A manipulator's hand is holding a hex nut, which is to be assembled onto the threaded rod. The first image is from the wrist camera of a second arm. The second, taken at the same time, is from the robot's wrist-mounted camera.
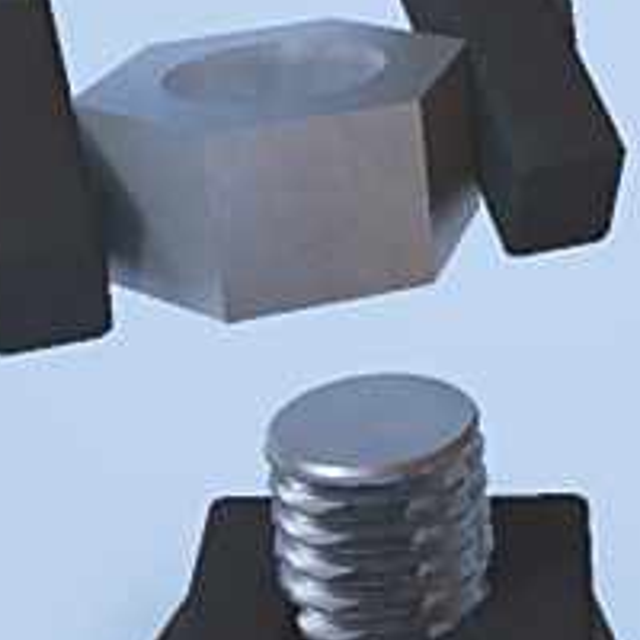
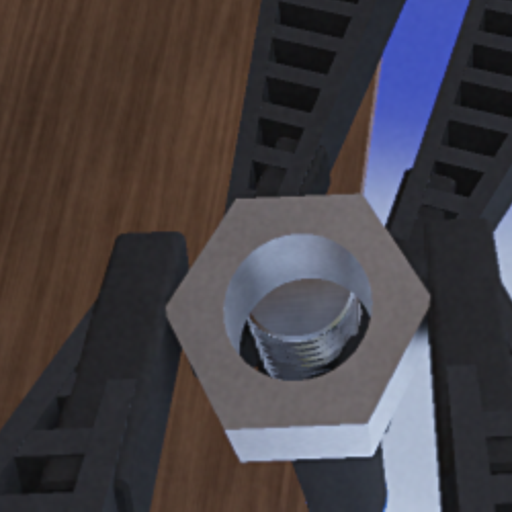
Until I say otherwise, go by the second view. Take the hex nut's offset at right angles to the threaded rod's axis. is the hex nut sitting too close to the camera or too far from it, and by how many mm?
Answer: too close to the camera, 12 mm
